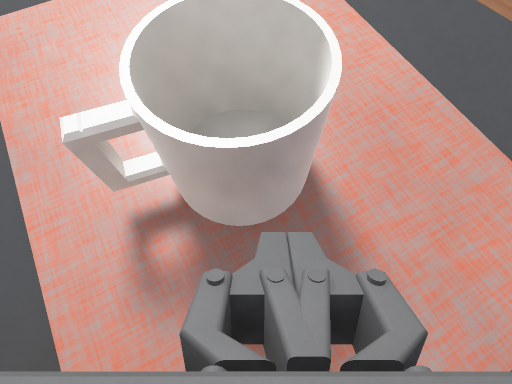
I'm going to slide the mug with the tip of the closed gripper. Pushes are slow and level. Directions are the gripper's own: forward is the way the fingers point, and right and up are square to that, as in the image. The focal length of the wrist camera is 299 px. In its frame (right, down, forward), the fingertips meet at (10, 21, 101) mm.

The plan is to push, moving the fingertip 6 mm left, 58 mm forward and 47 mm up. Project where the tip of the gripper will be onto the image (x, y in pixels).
(264, 85)

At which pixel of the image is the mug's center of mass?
(226, 132)

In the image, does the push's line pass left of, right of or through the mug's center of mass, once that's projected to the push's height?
Right of it

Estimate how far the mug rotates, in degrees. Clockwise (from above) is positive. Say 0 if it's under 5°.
-31

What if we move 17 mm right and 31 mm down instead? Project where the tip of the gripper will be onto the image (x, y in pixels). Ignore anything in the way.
(325, 318)

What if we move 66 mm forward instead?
(274, 175)

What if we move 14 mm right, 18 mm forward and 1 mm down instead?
(316, 228)

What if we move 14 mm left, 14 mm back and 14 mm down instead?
(244, 319)

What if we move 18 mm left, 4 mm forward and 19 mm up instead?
(230, 200)

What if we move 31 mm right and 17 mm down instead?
(368, 292)
